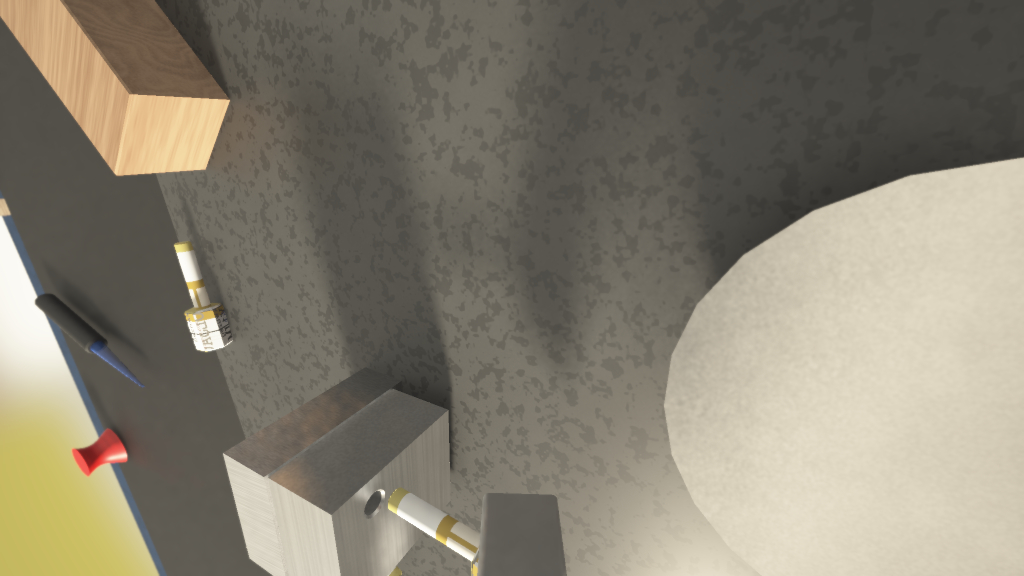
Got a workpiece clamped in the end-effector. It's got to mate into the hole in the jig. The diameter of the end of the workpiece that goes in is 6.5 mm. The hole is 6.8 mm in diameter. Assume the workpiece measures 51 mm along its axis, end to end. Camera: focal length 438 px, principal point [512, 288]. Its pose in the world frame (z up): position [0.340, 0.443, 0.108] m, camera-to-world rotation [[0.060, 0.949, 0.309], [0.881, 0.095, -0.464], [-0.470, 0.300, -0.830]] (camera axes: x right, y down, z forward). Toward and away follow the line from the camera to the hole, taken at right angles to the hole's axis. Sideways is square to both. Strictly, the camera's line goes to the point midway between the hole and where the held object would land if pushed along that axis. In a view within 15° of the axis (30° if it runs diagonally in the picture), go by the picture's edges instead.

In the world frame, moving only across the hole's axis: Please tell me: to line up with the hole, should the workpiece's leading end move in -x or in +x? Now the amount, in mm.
-x, 0.3 mm
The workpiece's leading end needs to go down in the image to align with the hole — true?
Yes
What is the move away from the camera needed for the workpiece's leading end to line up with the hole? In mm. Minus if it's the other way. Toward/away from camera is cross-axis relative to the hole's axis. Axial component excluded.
-2.9
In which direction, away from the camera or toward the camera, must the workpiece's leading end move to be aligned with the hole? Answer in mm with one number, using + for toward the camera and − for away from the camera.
2.9
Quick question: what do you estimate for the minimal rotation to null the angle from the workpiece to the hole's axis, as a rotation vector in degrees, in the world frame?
[-2, 0, 2]
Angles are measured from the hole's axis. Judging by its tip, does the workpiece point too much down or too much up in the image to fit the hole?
up
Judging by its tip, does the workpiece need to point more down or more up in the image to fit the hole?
down
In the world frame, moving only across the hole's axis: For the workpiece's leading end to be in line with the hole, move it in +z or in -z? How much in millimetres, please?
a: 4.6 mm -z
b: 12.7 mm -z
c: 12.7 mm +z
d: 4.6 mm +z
d
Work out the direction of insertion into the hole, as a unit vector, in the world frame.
[-0.10, -0.99, 0.00]
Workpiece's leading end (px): [394, 497]
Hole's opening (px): [374, 503]
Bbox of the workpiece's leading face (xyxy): [387, 488, 401, 507]
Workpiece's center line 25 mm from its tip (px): [464, 540]
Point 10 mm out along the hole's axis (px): [401, 518]
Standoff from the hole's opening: 3.1 mm
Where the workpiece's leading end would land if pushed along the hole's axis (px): [386, 493]
